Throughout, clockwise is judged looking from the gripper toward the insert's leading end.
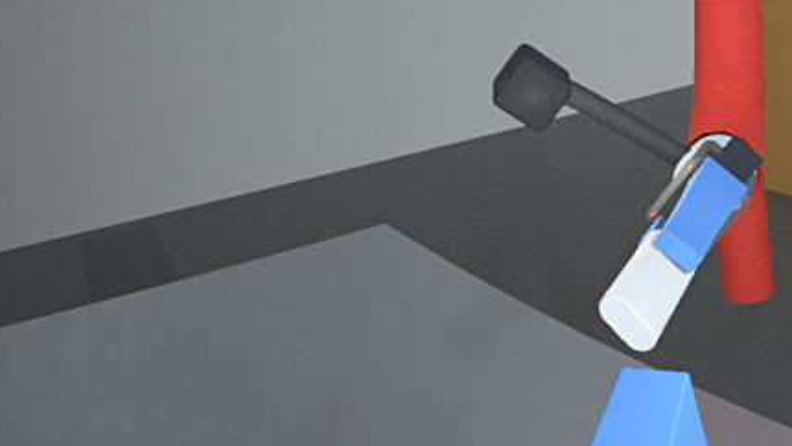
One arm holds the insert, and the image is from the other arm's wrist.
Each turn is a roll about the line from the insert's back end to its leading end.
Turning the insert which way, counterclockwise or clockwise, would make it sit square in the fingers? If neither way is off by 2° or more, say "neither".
clockwise

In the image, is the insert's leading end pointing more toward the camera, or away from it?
toward
